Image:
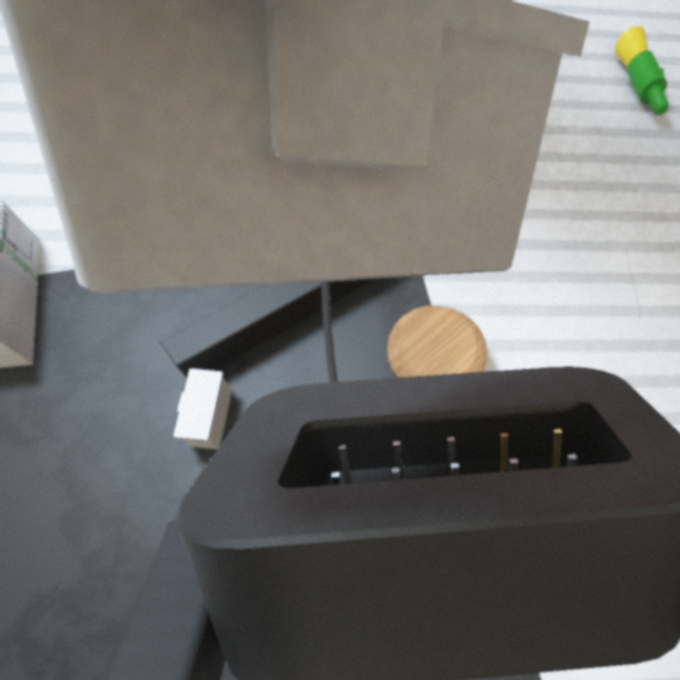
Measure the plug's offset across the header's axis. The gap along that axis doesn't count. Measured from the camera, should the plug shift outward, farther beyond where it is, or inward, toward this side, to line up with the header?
Outward
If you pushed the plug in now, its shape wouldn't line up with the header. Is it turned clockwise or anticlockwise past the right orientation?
It's turned anticlockwise past it.
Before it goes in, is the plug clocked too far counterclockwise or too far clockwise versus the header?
counterclockwise
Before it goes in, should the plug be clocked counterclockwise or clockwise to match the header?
clockwise
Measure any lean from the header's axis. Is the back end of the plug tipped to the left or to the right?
right
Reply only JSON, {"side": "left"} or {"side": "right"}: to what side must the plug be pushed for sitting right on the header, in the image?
{"side": "right"}
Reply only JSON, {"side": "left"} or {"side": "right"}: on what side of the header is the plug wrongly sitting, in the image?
{"side": "left"}
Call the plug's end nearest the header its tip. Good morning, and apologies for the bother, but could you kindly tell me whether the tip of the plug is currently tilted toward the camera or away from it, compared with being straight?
Away
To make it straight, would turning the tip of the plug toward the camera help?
Yes
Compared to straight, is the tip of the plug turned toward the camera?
No
